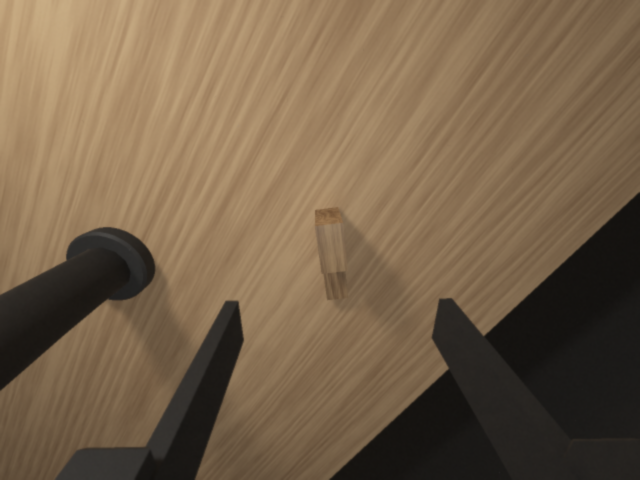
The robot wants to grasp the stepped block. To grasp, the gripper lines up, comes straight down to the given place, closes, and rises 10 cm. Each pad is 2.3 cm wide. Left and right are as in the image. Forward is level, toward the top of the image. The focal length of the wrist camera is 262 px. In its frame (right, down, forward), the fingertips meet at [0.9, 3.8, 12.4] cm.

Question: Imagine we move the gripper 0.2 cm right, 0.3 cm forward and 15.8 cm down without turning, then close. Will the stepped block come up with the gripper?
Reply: Yes

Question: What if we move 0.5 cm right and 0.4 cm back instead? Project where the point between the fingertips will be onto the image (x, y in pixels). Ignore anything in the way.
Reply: [348, 326]

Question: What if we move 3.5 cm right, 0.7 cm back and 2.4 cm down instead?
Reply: [396, 302]

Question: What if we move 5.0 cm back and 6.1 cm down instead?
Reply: [330, 321]

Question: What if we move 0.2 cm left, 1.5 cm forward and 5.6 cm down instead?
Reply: [329, 244]
